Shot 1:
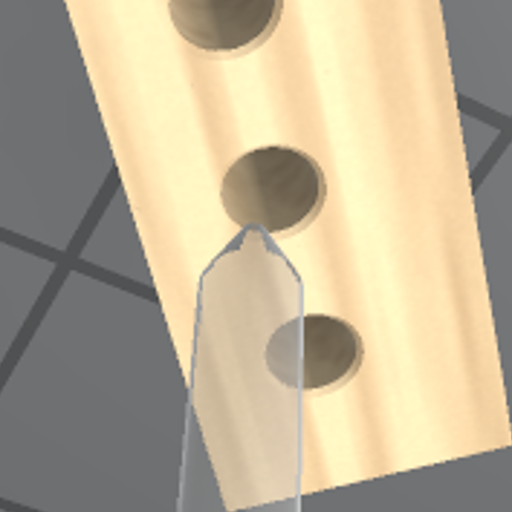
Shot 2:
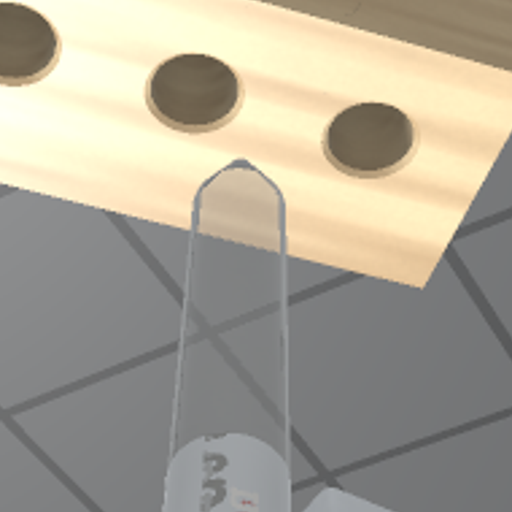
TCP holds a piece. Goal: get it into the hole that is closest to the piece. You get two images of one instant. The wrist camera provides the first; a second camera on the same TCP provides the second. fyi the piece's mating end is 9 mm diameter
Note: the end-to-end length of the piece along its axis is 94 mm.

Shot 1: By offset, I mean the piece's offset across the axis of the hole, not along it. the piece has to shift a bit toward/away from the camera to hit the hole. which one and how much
away, 4.5 mm
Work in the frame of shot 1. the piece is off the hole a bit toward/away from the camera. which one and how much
toward, 4.5 mm
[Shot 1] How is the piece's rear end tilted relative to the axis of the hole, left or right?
Left
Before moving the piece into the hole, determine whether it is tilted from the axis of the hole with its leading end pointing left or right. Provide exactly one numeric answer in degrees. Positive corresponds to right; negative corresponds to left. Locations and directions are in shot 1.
9.3
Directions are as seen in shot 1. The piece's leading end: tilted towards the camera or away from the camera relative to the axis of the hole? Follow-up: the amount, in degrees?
4.3 degrees towards
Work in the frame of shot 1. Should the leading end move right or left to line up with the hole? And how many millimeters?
2.3 mm right
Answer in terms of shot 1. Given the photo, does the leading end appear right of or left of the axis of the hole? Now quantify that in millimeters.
2.3 mm left
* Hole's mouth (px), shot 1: (270, 194)
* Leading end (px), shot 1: (253, 232)
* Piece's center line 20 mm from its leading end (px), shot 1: (245, 386)
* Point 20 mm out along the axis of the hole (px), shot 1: (298, 309)
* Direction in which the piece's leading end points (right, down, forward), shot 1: [0.08, -0.66, 0.75]
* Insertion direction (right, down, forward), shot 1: [-0.06, -0.58, 0.82]
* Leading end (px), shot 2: (240, 168)
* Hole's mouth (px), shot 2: (194, 93)
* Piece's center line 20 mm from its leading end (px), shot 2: (236, 278)
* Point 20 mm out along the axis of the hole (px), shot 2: (188, 216)
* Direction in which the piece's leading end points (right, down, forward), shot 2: [0.04, -0.47, 0.88]
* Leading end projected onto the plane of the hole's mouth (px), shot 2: (241, 88)
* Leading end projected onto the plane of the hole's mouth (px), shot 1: (237, 159)
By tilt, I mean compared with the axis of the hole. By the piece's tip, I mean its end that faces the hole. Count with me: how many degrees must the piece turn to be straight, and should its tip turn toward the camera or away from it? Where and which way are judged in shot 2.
10.2 degrees, toward the camera.
